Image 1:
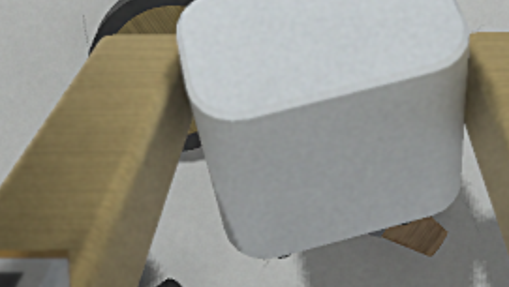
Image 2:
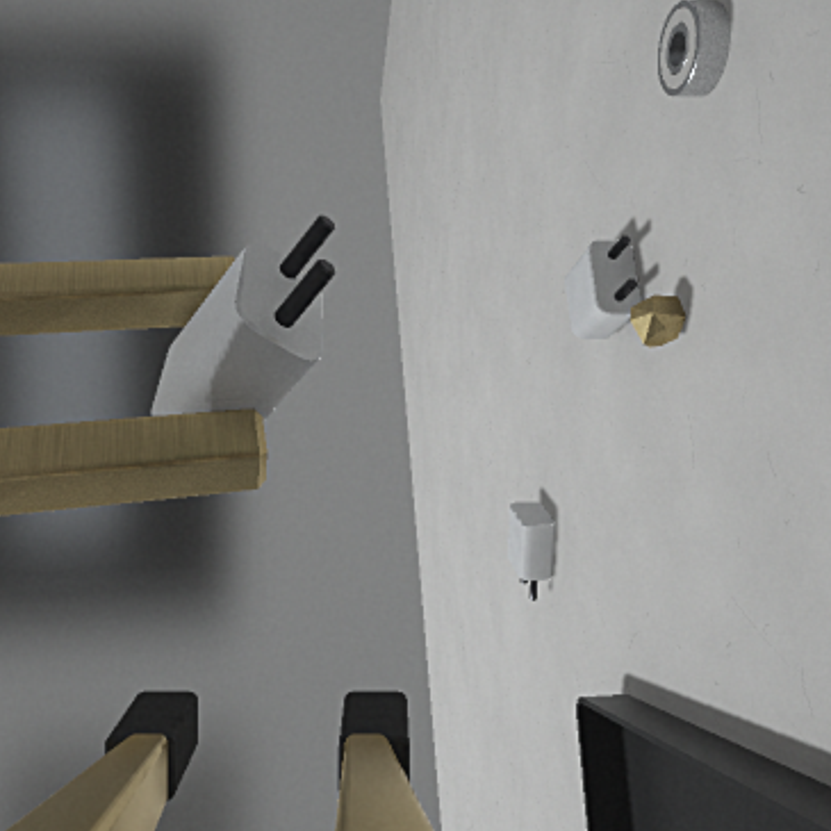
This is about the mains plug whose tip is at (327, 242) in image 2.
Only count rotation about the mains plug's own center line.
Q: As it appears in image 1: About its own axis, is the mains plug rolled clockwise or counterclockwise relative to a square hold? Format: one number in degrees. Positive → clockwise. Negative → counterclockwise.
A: -14
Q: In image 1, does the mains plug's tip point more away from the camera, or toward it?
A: away
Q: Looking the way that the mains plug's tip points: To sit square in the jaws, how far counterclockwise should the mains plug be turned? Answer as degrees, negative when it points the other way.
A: -14
